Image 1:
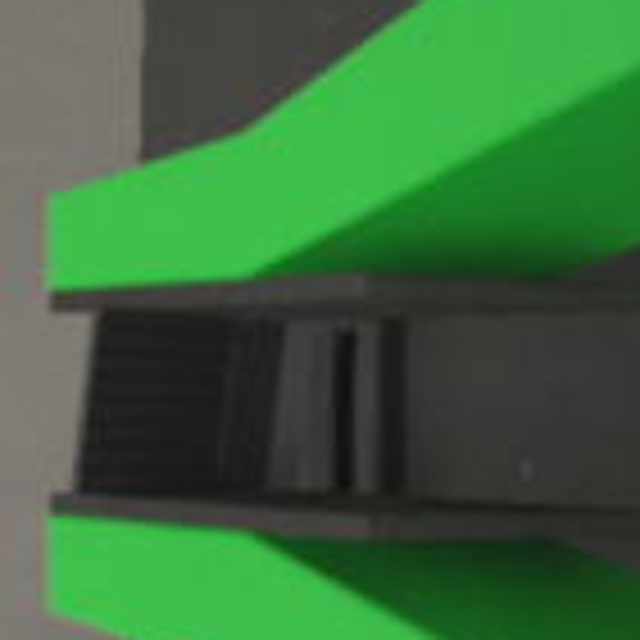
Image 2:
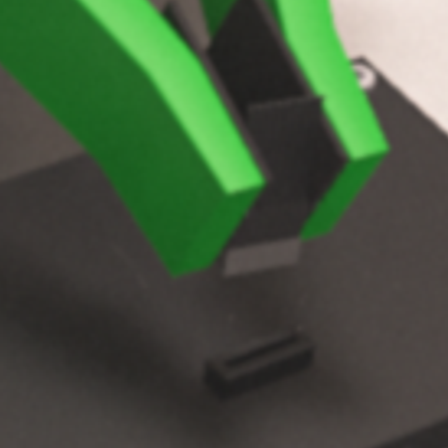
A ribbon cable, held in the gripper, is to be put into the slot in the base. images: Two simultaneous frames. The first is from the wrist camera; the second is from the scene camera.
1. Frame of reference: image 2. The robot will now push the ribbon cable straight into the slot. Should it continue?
No. Tilt the ribbon cable's back end 2° left and 3° closer to the camera, pivoting on its tip. Roll it 9° counterclockwise, as seen from its back end. Move the ribbon cable 1.5 mm right and 2.7 mm closer to the camera. Then slide it straight in.
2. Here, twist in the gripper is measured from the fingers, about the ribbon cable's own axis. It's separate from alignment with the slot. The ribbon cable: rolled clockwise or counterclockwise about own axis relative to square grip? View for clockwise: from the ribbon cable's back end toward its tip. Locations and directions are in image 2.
Clockwise
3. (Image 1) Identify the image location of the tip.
(301, 407)
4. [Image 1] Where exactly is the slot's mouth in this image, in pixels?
(343, 413)
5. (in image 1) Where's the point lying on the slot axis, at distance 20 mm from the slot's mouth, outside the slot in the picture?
(184, 386)
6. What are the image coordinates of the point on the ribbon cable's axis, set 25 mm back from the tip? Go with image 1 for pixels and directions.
(85, 399)
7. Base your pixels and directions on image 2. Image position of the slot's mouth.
(260, 349)
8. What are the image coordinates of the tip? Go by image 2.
(259, 267)
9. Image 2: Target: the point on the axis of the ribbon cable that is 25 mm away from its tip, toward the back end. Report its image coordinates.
(286, 102)
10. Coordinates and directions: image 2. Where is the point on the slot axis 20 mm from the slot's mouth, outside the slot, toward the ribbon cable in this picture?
(275, 227)
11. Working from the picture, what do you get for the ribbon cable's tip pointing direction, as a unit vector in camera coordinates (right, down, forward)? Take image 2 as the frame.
[-0.10, 0.74, 0.67]
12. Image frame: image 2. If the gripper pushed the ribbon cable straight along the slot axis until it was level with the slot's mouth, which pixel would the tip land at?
(251, 334)
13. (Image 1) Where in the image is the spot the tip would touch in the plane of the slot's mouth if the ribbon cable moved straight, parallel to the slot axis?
(385, 422)
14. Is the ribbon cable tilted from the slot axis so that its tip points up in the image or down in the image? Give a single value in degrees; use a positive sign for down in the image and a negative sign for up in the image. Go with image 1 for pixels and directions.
-4
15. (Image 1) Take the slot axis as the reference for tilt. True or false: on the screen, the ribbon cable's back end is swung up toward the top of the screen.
False
